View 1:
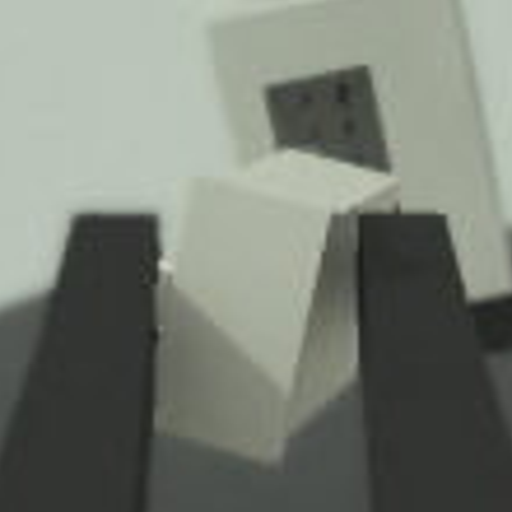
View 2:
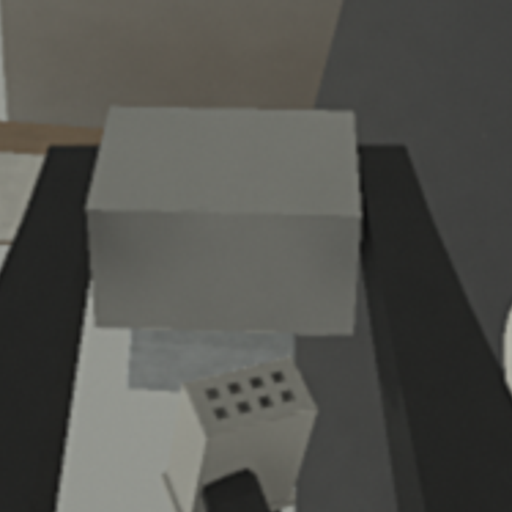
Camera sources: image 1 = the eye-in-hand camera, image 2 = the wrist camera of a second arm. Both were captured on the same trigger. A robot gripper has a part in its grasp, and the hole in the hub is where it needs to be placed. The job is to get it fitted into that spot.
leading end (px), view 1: (323,262)
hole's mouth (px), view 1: (335,166)
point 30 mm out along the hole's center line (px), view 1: (333,258)
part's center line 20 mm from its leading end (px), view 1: (247,311)
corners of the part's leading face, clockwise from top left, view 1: (290,147), (402,177), (355,376), (245,345)
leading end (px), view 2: (250,394)
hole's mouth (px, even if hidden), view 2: (230,265)
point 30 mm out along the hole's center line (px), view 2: (230,453)
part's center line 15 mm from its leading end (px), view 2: (234,460)
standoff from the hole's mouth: 21.1 mm
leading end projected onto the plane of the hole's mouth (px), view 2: (251,258)
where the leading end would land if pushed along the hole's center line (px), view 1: (325,197)
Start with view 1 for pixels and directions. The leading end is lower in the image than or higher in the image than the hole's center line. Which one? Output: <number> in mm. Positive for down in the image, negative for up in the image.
2.6
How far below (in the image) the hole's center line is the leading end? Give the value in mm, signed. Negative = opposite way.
2.6
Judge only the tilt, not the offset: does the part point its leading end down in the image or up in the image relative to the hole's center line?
down
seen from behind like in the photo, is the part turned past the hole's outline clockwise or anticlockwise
clockwise
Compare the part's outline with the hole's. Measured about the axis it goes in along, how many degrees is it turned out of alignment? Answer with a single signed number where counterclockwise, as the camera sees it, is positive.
-25 degrees
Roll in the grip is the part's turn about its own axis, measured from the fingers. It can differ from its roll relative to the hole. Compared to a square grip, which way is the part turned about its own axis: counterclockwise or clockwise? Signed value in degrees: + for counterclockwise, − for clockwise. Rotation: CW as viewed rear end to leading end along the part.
-13
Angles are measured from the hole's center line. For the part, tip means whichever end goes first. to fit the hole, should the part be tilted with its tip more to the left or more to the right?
left
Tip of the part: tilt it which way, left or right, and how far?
13° to the left
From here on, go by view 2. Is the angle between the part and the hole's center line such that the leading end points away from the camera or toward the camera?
toward
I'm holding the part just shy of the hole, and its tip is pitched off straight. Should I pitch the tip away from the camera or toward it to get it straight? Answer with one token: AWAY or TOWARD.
AWAY
